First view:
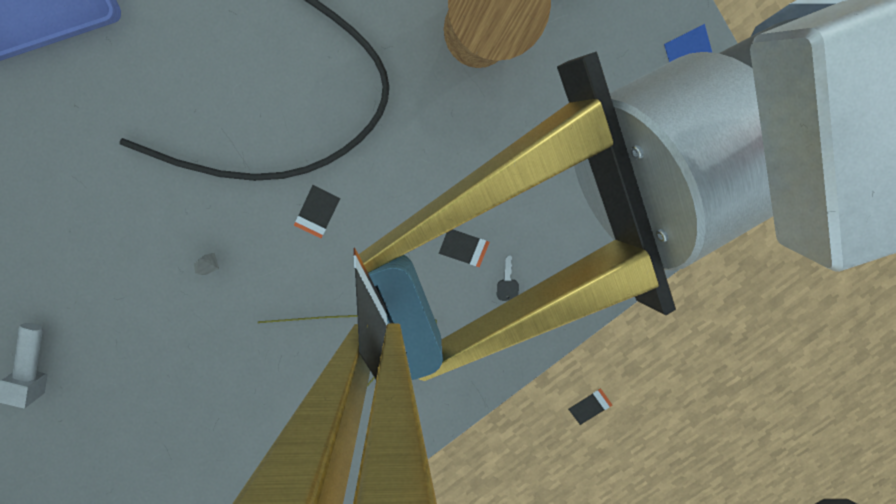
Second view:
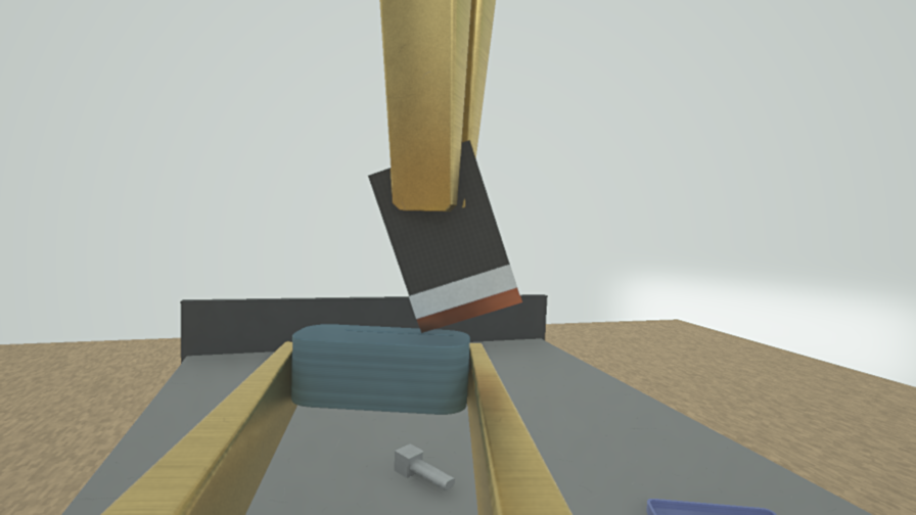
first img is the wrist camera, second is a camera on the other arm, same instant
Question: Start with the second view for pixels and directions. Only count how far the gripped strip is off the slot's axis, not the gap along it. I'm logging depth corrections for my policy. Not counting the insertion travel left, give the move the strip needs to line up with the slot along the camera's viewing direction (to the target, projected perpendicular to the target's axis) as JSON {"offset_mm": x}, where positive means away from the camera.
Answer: {"offset_mm": 2.2}
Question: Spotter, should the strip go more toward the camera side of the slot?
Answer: No
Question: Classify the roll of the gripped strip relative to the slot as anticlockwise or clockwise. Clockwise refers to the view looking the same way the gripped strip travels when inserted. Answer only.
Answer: Clockwise
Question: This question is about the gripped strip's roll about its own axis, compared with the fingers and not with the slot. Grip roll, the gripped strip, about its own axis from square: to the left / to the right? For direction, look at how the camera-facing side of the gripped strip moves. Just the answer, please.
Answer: Right
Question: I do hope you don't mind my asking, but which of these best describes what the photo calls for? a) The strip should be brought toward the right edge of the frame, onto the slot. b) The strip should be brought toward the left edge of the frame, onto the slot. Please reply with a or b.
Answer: b
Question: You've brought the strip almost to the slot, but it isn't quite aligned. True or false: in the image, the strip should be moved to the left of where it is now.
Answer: True
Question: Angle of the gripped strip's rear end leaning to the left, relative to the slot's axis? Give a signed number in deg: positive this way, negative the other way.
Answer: +21
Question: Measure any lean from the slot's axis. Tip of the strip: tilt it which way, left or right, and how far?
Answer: 21° to the left
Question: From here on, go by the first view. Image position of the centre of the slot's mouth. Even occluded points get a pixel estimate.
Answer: x=390, y=321
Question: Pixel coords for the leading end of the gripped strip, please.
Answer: x=370, y=278
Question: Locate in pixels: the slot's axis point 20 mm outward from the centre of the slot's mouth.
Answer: x=385, y=351
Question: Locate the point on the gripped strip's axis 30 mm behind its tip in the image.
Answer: x=376, y=349
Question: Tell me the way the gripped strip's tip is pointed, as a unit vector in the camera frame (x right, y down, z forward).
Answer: [-0.19, -0.59, 0.78]
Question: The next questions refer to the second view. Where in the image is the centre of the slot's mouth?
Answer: x=399, y=332
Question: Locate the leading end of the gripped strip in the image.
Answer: x=471, y=317
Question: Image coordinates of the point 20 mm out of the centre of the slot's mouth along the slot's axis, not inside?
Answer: x=401, y=254
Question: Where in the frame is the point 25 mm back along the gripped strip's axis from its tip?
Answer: x=440, y=223
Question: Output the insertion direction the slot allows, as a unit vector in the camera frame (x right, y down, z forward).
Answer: [-0.04, 1.00, 0.06]
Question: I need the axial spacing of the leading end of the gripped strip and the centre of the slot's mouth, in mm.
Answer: 4.8 mm
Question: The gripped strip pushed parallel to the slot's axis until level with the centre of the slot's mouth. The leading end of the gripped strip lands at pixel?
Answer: x=470, y=336
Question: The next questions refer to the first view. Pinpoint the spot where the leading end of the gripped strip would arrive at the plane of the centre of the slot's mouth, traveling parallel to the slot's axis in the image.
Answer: x=371, y=273
